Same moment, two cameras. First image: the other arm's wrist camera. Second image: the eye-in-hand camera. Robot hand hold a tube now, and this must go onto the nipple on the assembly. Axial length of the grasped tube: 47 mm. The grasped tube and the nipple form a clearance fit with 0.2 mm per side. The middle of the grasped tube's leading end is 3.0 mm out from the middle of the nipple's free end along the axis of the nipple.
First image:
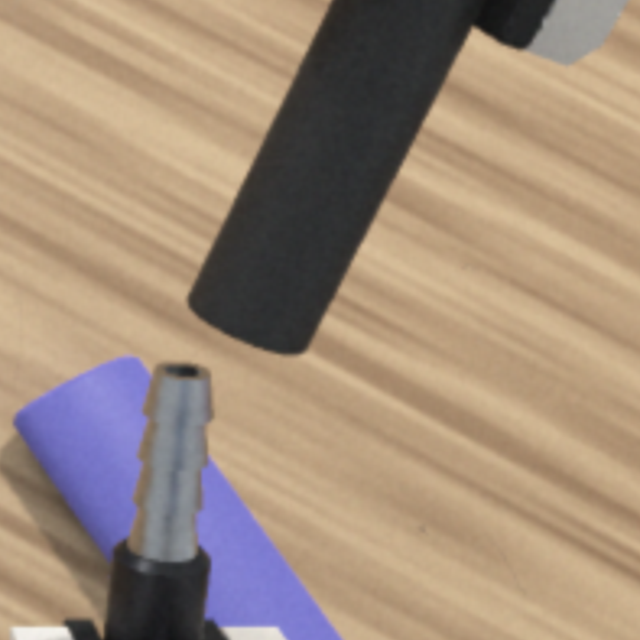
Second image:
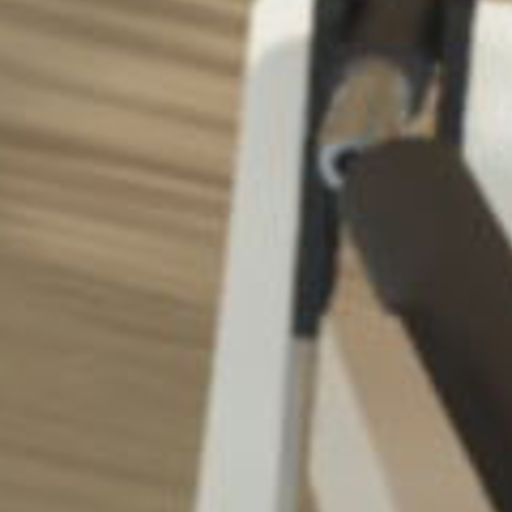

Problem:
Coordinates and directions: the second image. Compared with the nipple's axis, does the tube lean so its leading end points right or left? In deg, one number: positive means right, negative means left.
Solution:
-19

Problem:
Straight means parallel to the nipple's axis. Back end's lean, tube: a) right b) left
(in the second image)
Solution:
a
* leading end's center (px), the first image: [244, 328]
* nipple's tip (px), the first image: [182, 370]
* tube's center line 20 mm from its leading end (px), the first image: [386, 43]
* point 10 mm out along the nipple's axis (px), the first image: [198, 224]
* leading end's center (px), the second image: [405, 194]
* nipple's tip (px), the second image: [350, 164]
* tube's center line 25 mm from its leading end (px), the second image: [509, 399]
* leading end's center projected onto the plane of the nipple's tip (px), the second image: [410, 175]
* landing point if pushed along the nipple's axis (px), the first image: [238, 371]
